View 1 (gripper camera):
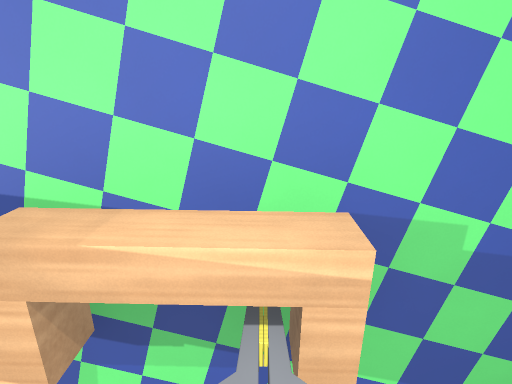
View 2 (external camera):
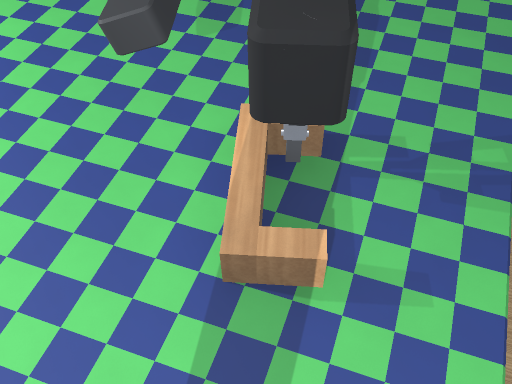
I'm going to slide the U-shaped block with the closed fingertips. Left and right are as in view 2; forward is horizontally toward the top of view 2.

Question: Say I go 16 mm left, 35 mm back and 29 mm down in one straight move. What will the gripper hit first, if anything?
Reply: The table
